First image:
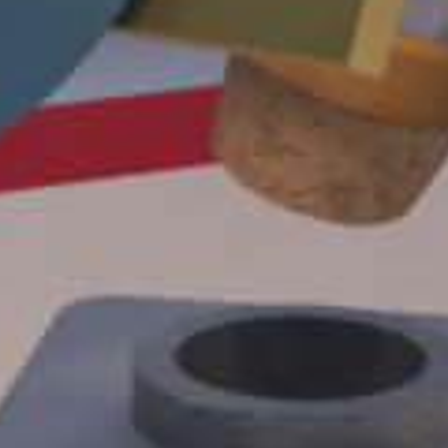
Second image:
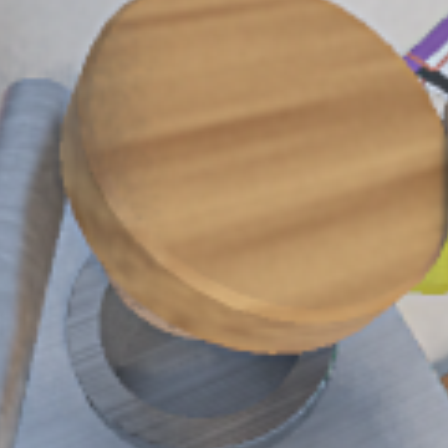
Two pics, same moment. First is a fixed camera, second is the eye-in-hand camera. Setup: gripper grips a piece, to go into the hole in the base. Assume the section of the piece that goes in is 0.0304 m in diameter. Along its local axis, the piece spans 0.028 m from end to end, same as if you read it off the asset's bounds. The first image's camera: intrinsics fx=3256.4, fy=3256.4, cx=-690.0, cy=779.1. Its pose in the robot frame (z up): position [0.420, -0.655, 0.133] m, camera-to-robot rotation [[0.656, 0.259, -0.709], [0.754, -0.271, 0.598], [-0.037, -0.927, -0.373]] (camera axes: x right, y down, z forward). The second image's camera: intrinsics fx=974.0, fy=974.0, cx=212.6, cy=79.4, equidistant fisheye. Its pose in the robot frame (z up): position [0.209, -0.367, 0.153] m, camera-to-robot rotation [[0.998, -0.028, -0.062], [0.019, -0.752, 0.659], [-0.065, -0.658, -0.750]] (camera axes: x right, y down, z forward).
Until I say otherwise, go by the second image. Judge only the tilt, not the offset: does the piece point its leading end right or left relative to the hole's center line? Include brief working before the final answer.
Leading end at (195,243)
20 mm back along its center line: (253,165)
If it were straight, that would be at (187,161)
The difference has a component of 65.9 px right
At about 9.21 px/mm, that's 65.9 / 9.21 = 7.2 mm
Its rear end leans asin(7.2 / 20) = 21° that way, so its leading end points left
Answer: left
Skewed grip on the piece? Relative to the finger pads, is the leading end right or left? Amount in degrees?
21 deg left
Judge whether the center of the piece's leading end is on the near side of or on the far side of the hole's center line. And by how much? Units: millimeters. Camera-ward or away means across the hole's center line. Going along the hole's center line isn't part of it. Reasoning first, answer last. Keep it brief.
The second image: leading end at (195,243), hole at (202,318)
The first image: leading end at (312,166), hole at (299,357)
Let g be the gap along the axis, d the offset away from the second image's camera, and s the offset to the right in the second image
s ≈ 0.0 mm
In the second image it looks 9.5 mm out along the axis: 0.38 g + 0.93 d = 9.5
In the first image it looks 23.2 mm out along the axis: 0.94 g + 0.31 d - 0.15 s = 23.2
Solving: g = 24.6 mm, d = 0.2 mm
Answer: 0.2 mm to the far side
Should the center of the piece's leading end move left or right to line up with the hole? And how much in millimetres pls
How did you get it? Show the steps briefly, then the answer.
Leading end at (195,243), hole at (202,318)
Gap along the axis ≈ 24.6 mm
Pushed straight in, it lands at (202,318)
Its miss has a component of 0.2 px right
Scale that way ≈ 6.77 px/mm
Offset = 0.2 / 6.77 = 0.0 mm
Answer: 0.0 mm
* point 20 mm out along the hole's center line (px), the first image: (309,203)
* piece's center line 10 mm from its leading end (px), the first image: (344,95)
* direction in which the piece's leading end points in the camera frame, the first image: [-0.17, 0.73, 0.66]
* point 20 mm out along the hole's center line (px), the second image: (196,260)
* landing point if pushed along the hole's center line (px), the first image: (300,356)
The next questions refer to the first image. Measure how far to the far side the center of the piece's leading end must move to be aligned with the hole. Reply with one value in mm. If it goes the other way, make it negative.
-0.1
